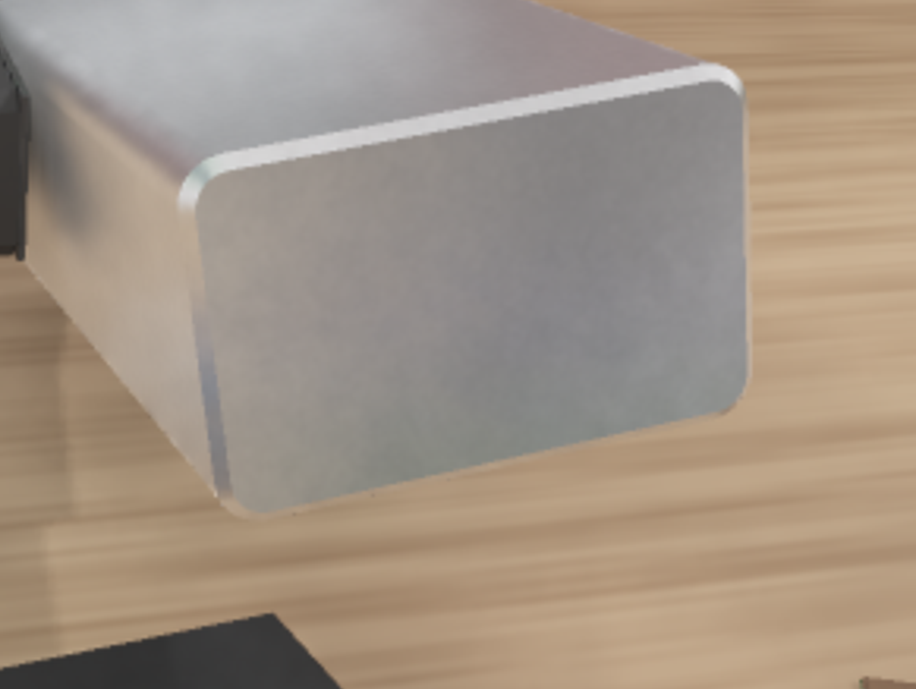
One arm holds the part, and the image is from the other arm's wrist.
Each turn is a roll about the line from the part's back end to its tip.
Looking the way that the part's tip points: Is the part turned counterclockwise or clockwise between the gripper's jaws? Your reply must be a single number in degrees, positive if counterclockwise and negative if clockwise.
-9
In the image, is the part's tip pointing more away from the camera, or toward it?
toward
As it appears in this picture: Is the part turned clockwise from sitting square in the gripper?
no
